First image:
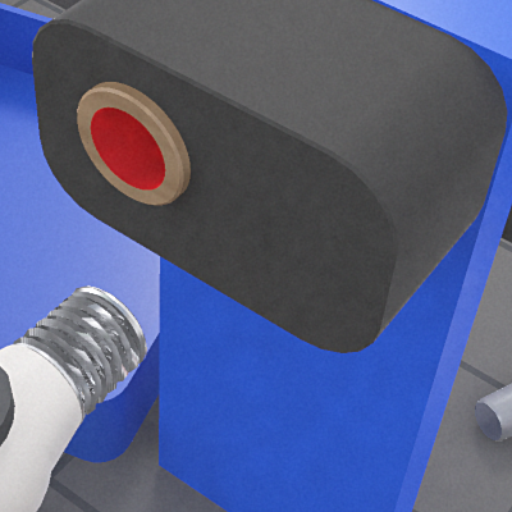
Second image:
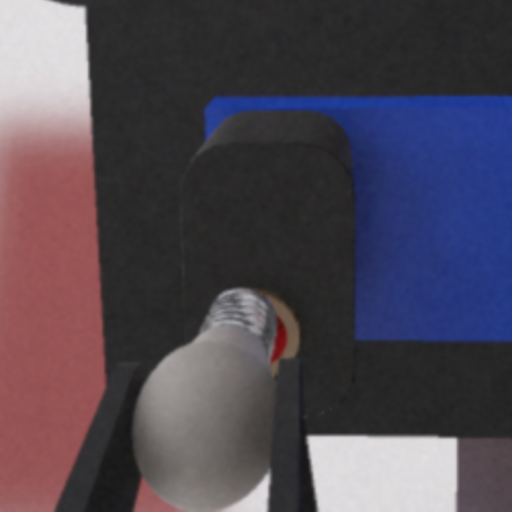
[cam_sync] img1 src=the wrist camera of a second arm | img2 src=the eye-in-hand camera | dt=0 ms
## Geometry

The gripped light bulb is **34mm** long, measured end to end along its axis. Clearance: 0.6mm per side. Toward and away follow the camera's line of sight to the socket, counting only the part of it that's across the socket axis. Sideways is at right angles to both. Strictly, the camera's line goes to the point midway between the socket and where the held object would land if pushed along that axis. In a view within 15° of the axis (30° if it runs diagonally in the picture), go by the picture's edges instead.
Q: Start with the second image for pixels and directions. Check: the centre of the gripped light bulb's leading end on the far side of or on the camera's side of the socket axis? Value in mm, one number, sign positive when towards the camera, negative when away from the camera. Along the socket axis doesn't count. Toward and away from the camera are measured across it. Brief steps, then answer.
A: The second image: leading end at (243, 319), socket at (255, 336)
The first image: leading end at (110, 324), socket at (127, 149)
Let g be the gap along the axis, d the offset away from the second image's camera, and s the offset to the right in the second image
s ≈ -3.0 mm
In the second image it looks -2.1 mm out along the axis: 0.53 g + 0.85 d + 0.02 s = -2.1
In the first image it looks 14.6 mm out along the axis: 0.83 g + 0.2 d + 0.52 s = 14.6
Solving: g = 23.6 mm, d = -17.1 mm
So: 17.1
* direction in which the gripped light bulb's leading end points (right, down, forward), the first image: [0.57, -0.54, 0.62]
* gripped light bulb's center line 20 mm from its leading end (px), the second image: (217, 398)
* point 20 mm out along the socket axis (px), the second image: (241, 401)
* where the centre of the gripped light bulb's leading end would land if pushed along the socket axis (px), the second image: (260, 256)
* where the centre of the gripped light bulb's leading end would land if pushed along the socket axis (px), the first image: (229, 213)
